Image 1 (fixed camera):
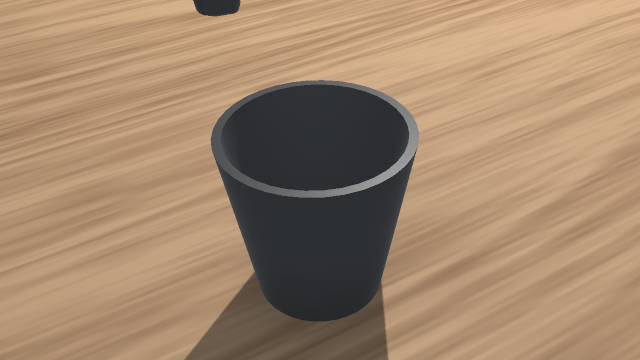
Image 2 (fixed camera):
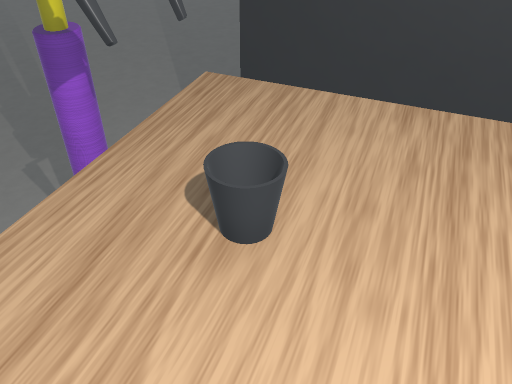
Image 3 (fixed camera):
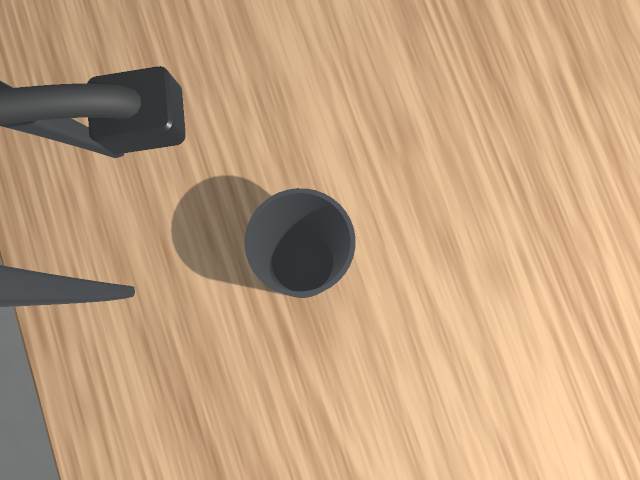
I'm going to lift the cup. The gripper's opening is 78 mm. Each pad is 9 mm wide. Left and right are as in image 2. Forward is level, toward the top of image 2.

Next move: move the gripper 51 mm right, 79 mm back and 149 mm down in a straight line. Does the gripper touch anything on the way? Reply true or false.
true
